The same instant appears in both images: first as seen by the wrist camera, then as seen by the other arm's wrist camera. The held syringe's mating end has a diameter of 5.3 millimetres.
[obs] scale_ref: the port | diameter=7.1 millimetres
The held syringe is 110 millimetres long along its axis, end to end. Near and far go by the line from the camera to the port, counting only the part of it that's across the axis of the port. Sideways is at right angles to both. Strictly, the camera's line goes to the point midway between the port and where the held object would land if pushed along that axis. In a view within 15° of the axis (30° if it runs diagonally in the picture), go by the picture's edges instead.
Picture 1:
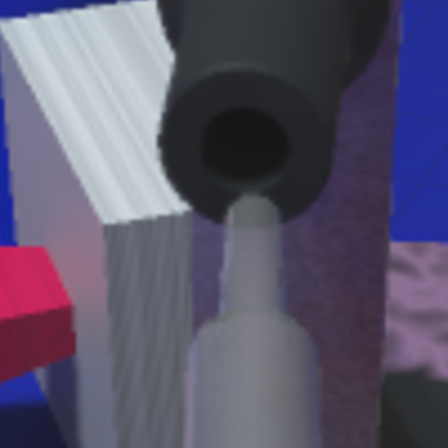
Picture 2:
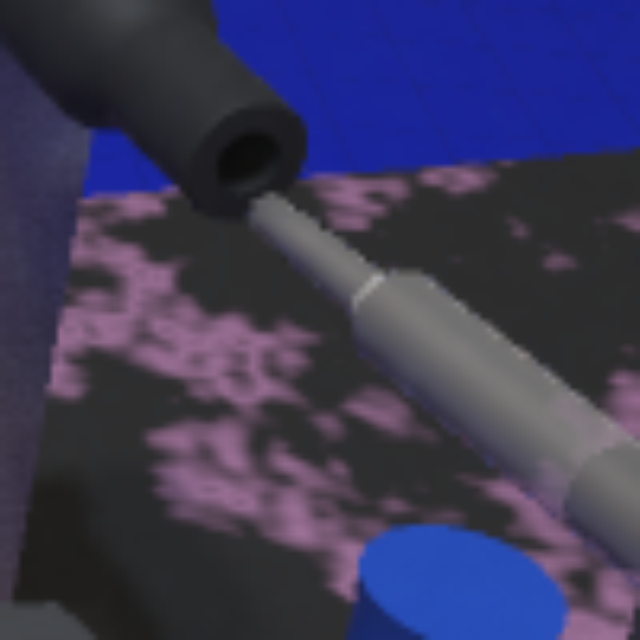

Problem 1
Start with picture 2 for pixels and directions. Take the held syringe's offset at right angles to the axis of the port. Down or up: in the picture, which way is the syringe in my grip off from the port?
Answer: down
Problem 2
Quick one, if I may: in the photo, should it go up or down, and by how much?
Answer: Up, 2.3 mm
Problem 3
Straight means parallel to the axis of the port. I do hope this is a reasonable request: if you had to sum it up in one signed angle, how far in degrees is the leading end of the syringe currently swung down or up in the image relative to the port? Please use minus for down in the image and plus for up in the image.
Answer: -4°
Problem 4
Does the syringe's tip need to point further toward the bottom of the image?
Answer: No
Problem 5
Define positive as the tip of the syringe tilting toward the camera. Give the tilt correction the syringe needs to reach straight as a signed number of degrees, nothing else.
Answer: -3
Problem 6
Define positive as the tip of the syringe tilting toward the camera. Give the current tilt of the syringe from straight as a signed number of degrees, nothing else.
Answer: 3
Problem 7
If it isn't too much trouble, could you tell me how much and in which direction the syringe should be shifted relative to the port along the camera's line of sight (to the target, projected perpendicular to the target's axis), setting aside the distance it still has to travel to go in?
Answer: 3.4 mm toward the camera
